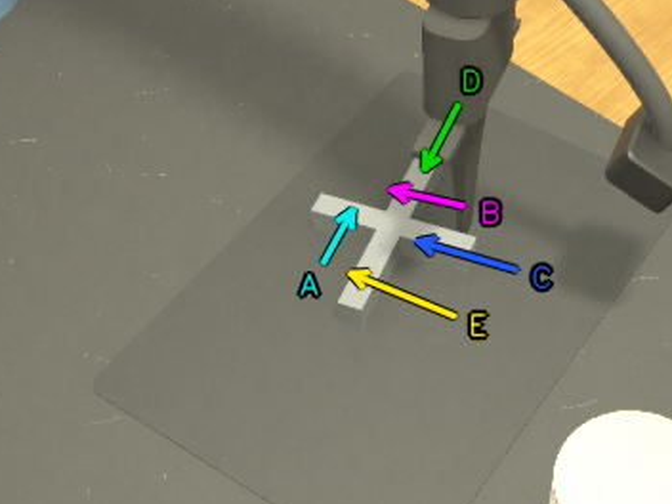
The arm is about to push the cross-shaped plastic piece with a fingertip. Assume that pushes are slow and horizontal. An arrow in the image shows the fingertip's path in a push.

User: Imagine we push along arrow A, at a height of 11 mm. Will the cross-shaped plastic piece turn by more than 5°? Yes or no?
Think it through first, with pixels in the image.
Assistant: The push goes from [323, 262] to [352, 210].
In the image, it goes mostly up.
The center of mass is at [393, 232].
The push's line passes left of the center of mass.
Pushing up, left of the center of mass, turns it clockwise.
Answer: Yes
